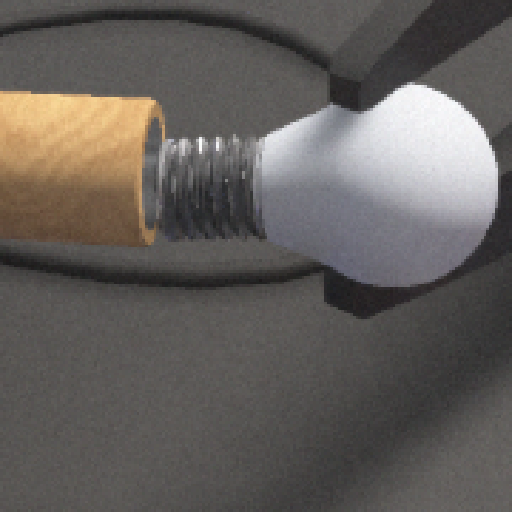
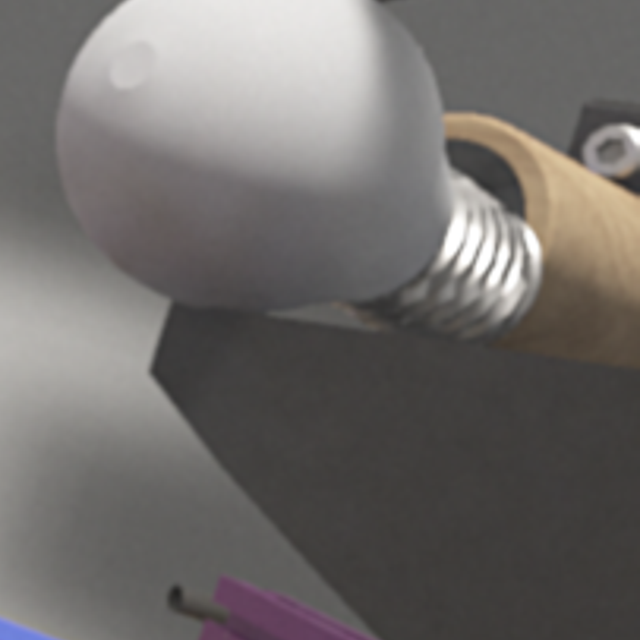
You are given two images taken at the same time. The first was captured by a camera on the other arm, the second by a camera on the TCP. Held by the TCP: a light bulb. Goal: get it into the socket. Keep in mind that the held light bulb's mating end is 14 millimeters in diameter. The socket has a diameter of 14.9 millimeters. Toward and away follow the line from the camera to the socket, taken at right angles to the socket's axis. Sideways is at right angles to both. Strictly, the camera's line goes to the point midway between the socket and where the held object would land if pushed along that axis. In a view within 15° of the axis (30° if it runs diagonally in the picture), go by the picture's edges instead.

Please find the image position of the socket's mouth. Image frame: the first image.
[153, 173]
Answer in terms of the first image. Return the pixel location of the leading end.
[166, 190]
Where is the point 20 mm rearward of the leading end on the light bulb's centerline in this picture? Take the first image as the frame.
[315, 187]
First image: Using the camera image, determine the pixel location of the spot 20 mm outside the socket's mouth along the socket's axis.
[307, 182]
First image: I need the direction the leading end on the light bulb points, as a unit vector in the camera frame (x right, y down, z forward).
[-0.97, 0.01, 0.24]
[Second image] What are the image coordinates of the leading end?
[458, 281]
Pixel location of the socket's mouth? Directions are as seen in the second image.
[435, 220]
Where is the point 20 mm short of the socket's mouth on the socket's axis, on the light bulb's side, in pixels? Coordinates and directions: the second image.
[297, 153]
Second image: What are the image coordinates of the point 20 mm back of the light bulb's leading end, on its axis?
[319, 189]
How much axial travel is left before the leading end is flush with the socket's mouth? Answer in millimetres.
0.8 mm
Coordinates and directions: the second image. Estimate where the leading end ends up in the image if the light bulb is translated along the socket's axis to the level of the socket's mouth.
[463, 283]
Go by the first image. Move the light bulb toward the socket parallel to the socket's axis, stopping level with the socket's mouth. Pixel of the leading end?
[160, 189]
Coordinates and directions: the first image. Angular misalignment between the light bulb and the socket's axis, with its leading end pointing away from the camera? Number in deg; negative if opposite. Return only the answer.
5
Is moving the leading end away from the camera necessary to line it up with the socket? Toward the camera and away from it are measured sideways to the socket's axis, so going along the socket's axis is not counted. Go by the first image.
no
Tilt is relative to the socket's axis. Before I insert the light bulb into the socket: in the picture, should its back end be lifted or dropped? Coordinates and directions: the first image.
Dropped
